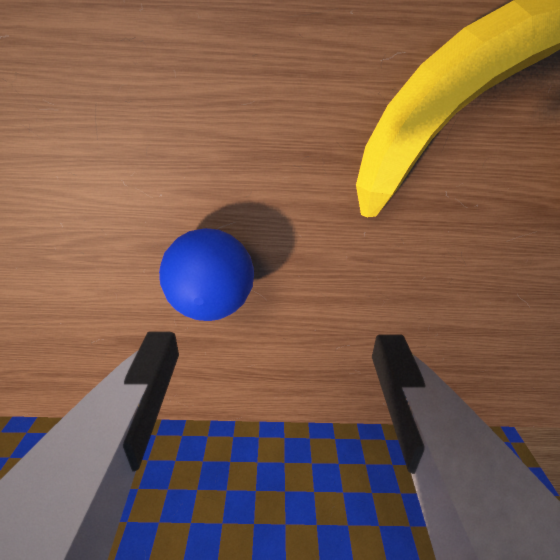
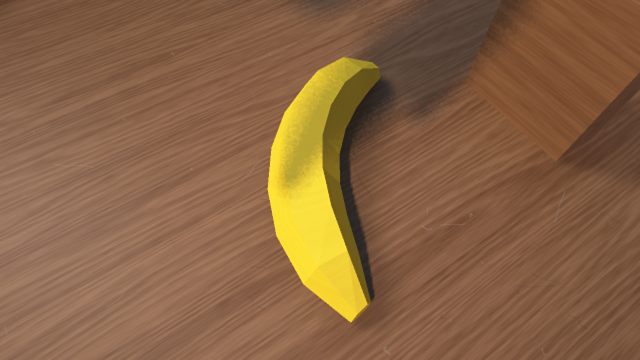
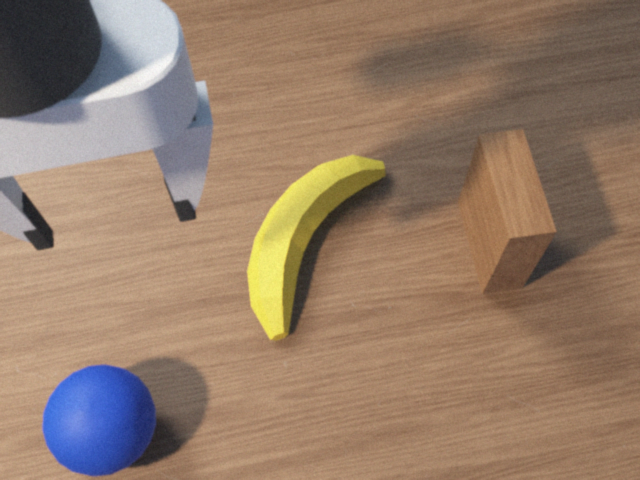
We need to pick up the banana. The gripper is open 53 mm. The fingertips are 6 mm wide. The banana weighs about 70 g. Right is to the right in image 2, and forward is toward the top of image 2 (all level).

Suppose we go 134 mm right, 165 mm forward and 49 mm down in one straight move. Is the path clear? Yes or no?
Yes
